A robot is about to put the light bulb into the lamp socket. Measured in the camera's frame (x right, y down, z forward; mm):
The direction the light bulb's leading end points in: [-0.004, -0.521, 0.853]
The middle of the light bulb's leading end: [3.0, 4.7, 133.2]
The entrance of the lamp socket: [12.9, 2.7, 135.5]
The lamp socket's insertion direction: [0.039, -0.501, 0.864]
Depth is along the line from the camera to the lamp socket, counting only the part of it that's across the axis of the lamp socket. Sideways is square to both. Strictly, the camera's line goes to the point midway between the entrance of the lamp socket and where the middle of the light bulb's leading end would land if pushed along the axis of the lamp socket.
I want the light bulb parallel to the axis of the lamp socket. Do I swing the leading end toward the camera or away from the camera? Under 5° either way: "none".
none
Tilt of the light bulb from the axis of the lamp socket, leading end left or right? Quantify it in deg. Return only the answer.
2° left
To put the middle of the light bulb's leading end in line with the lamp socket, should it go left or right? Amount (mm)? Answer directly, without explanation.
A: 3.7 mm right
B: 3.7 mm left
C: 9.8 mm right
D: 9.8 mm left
C
